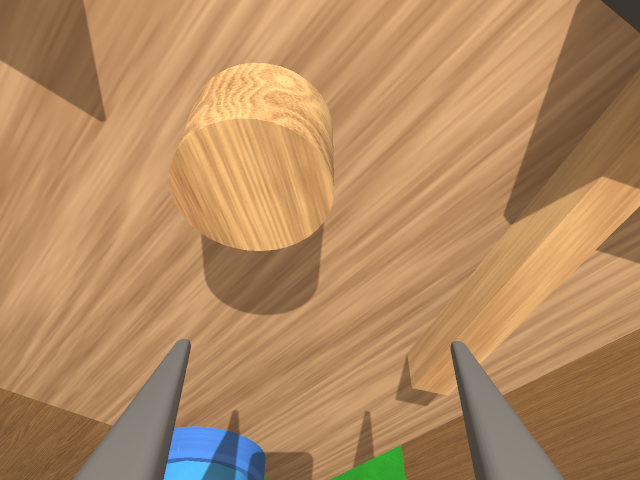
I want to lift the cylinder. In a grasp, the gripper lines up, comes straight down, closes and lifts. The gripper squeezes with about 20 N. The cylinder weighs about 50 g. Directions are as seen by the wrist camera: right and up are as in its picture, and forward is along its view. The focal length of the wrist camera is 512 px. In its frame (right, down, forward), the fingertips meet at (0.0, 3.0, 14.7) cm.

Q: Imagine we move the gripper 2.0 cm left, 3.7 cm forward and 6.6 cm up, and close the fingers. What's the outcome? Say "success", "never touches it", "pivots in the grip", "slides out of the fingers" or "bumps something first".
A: success
